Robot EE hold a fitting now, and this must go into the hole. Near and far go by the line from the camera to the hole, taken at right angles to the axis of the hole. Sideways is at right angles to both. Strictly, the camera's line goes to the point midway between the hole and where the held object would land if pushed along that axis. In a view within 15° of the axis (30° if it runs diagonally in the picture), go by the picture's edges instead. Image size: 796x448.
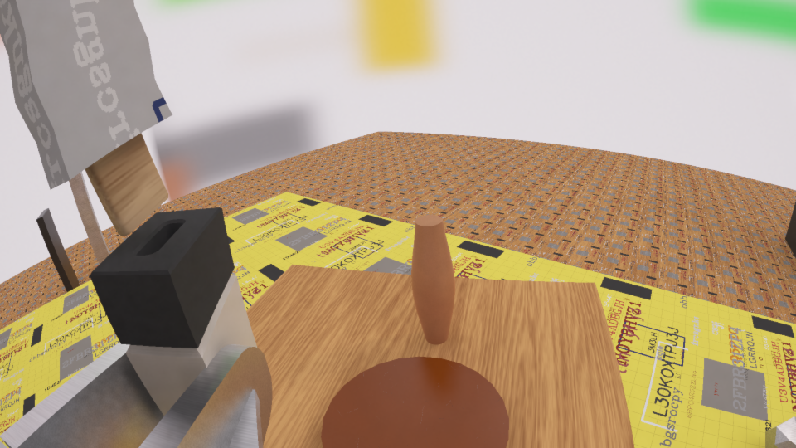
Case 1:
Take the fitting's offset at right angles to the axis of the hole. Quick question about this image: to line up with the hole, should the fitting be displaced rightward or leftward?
It should be displaced rightward.
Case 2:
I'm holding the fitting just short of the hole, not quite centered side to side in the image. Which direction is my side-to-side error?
Leftward.
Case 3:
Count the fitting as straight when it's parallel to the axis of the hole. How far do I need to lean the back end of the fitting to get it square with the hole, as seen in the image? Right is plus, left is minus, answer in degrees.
14.5°
